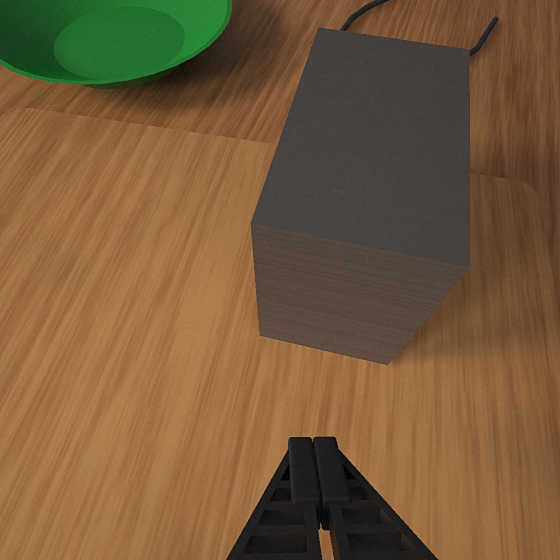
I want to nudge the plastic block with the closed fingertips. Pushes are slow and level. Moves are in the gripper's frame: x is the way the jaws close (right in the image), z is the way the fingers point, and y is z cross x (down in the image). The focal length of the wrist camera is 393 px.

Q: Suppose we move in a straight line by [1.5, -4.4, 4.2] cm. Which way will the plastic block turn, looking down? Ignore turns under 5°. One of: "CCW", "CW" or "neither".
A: neither
